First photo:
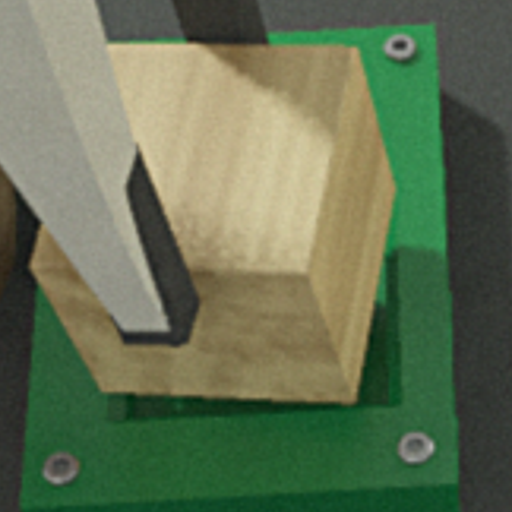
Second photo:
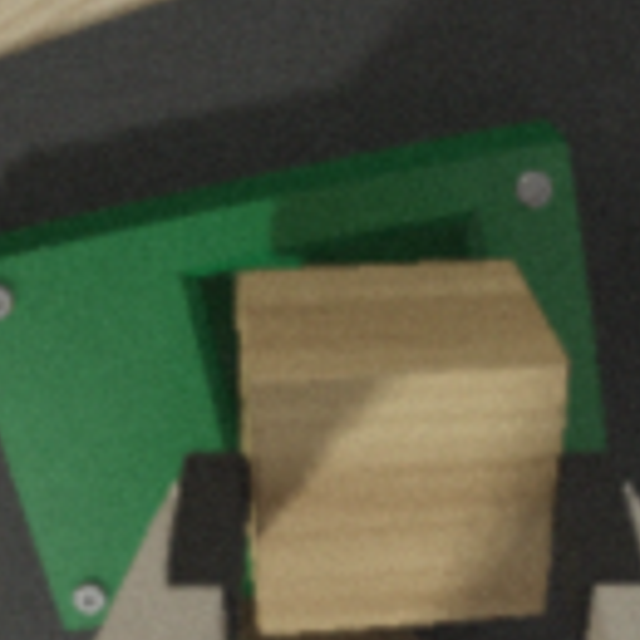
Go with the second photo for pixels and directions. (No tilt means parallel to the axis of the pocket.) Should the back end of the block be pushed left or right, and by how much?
Left, 2.2°

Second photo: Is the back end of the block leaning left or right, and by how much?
Right, 2.2°

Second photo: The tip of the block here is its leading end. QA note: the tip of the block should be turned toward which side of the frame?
Right

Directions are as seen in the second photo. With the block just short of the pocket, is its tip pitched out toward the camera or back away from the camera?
Out toward the camera

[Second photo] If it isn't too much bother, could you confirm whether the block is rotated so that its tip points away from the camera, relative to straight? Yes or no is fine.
No

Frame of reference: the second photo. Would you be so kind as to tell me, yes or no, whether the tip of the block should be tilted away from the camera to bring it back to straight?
Yes

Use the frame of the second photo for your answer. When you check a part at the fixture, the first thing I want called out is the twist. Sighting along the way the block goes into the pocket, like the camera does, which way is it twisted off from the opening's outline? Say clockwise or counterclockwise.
clockwise

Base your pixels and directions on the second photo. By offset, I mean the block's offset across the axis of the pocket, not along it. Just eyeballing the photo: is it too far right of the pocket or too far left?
It's too far right.

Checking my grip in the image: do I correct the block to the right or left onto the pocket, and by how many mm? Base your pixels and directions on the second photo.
Left, 2 mm
